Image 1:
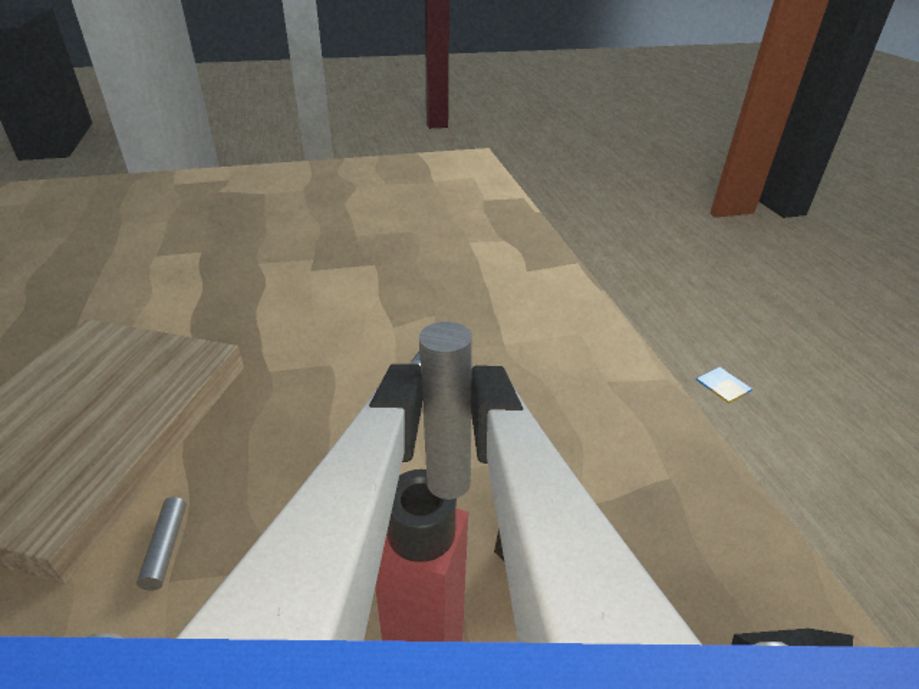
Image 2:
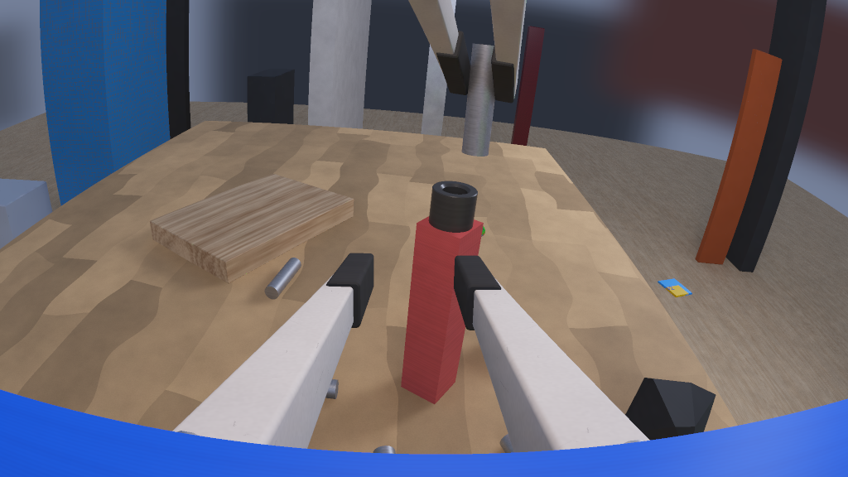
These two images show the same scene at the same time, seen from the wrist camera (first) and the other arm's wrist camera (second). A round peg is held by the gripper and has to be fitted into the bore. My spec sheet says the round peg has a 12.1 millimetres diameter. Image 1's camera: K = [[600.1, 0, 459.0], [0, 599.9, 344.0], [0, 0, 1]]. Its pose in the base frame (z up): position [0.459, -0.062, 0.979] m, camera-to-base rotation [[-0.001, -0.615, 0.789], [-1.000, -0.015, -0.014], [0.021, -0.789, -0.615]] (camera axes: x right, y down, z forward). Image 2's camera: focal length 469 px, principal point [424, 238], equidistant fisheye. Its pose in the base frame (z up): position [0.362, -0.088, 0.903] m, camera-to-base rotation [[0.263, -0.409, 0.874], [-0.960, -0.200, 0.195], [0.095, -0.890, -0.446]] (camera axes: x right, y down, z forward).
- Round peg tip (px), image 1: [449, 481]
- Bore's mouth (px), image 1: [420, 496]
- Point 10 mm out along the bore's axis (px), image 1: [419, 475]
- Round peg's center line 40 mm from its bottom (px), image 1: [446, 367]
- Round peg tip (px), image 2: [475, 153]
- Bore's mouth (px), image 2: [455, 188]
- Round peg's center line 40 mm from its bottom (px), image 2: [484, 65]
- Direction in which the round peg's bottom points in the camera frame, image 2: [-0.08, 0.91, 0.40]
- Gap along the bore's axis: 0.0236 m
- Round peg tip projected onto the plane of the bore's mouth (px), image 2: [468, 201]
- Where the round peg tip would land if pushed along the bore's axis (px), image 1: [448, 532]
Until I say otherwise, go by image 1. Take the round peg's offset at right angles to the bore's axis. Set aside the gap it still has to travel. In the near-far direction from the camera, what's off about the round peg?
It's too near the camera.
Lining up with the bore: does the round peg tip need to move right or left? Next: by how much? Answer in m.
Left, 0.0085 m
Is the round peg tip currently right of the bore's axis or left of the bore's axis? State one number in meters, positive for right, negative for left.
+0.0085
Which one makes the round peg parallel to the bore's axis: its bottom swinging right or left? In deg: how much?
Left, 1.5 degrees
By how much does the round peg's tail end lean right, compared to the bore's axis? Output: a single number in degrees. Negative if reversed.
-1.5
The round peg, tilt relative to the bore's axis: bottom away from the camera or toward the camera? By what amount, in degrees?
Toward, 2.6 degrees
